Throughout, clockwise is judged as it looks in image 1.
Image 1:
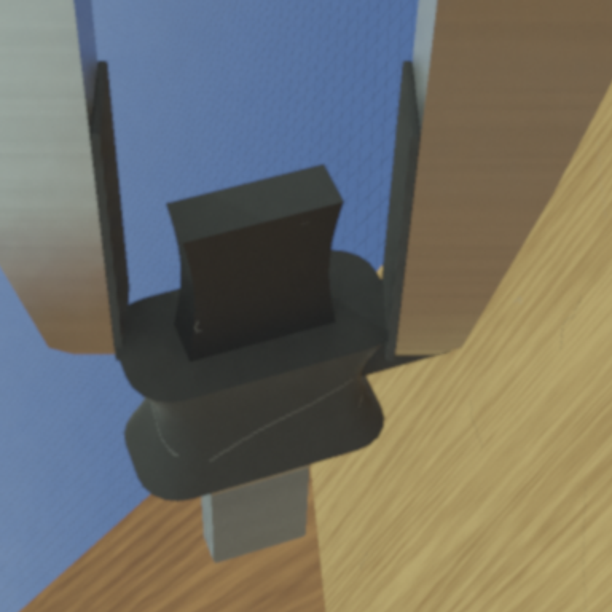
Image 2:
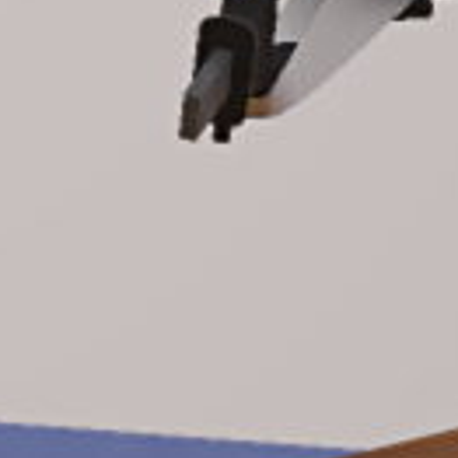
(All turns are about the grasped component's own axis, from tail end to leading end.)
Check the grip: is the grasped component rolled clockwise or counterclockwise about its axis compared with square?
counterclockwise
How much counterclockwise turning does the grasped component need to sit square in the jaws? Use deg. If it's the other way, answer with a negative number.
-19.3
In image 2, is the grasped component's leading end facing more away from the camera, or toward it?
toward
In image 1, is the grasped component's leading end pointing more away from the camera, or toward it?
away
